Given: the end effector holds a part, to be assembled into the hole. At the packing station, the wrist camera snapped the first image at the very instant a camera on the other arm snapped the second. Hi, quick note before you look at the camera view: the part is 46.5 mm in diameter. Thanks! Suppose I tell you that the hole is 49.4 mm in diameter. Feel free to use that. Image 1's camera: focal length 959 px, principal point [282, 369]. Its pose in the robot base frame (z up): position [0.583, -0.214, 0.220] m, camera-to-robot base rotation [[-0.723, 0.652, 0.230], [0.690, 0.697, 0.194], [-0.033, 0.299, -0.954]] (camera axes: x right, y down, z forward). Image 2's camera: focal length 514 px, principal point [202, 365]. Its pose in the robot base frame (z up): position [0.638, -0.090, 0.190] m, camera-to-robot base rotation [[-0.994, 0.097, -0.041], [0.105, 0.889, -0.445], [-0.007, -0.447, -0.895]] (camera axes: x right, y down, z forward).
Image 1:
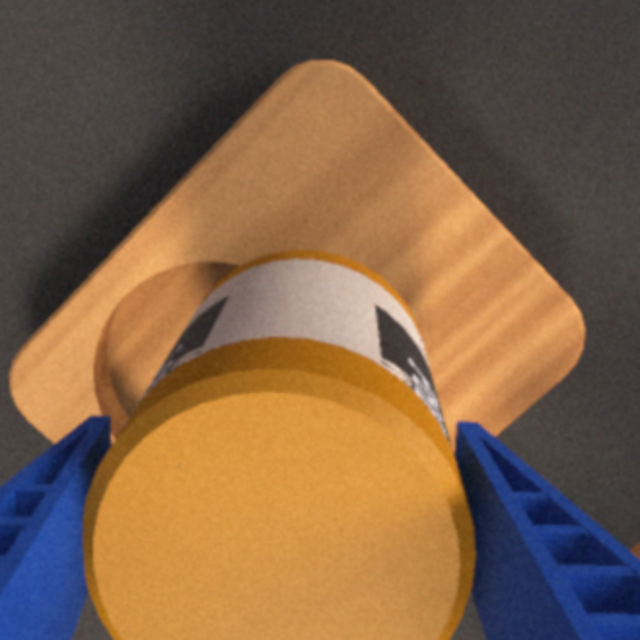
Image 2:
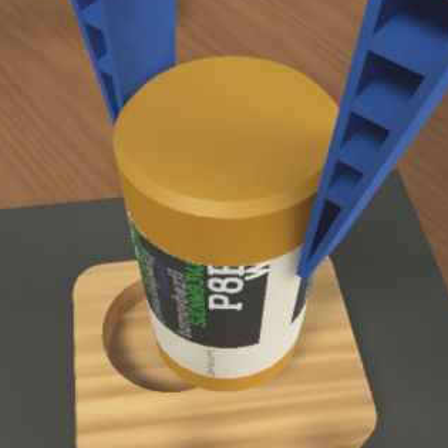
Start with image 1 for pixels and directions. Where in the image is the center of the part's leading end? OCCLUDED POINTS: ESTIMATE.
[303, 367]
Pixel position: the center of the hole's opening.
[212, 380]
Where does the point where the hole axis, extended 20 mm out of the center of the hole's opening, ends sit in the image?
[201, 413]
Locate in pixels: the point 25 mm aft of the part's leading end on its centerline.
[296, 410]
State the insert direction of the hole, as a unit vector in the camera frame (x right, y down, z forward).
[0.03, -0.30, 0.95]
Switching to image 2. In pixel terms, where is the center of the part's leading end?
[225, 330]
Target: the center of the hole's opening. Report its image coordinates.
[172, 328]
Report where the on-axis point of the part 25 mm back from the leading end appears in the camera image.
[226, 285]
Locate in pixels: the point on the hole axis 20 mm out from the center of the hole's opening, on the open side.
[168, 296]
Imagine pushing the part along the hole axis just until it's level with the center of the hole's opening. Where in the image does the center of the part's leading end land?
[224, 344]
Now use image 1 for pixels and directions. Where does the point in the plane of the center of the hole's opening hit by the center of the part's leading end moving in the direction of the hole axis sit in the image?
[303, 352]
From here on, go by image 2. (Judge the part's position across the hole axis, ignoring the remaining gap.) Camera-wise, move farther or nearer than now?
Farther
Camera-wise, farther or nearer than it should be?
Nearer
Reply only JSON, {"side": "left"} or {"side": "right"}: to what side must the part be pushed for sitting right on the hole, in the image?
{"side": "left"}
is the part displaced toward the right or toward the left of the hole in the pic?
toward the right
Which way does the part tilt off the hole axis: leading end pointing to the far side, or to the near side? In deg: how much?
1 deg to the near side
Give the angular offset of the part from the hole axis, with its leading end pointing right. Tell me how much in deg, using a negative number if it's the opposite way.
1
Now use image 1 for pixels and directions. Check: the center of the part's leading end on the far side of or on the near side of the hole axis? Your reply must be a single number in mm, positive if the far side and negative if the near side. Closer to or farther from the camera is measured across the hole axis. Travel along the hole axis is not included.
-9.5
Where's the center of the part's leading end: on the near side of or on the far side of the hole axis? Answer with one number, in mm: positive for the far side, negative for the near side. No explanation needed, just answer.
-9.5
